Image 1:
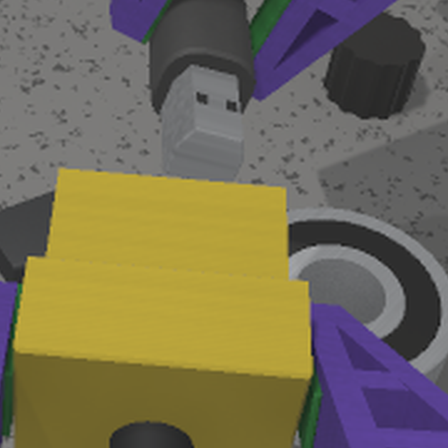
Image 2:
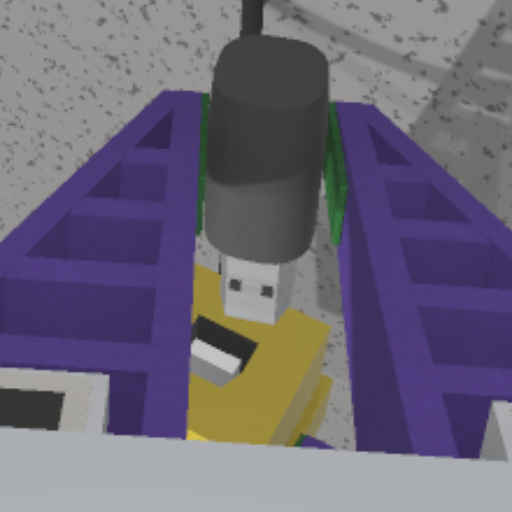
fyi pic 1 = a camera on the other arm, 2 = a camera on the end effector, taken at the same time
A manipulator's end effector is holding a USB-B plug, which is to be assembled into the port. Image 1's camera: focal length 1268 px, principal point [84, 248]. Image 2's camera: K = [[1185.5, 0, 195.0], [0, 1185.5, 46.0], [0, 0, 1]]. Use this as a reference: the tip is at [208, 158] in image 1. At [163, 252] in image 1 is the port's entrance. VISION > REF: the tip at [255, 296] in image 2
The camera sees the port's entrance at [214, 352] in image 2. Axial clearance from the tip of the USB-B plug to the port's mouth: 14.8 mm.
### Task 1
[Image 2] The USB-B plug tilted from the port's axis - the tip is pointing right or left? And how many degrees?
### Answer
2.3 degrees right
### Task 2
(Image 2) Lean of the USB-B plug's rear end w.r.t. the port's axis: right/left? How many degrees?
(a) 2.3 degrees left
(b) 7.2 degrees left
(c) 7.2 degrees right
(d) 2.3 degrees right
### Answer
a
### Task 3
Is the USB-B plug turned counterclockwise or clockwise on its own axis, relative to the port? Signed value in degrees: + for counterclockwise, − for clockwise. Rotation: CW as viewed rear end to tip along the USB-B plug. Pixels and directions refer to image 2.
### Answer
14.6
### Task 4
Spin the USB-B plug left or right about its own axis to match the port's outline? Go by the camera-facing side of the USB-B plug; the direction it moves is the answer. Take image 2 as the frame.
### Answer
left
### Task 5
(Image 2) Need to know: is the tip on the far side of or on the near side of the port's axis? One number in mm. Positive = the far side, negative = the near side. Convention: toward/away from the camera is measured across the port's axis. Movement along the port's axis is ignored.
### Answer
-1.5
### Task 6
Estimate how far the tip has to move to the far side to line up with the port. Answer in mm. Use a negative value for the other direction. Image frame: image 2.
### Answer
1.5
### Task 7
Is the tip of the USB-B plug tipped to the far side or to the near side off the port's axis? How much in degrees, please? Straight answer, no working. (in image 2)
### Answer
4.2 degrees to the near side
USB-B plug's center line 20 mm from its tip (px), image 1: [200, 53]
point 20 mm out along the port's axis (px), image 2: [224, 253]
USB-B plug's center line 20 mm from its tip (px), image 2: [264, 170]
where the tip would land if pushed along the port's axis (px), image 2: [245, 367]
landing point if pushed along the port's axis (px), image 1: [204, 256]
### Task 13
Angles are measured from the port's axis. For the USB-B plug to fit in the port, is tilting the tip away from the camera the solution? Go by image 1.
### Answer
Yes
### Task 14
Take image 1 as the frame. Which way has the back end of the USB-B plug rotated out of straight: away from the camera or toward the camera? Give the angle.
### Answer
Away from the camera, 2.9°
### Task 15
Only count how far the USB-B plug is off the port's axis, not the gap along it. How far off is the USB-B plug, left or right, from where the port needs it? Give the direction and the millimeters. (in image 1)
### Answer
4.3 mm right
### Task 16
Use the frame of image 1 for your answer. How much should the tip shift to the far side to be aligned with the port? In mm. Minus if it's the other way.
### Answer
-0.3
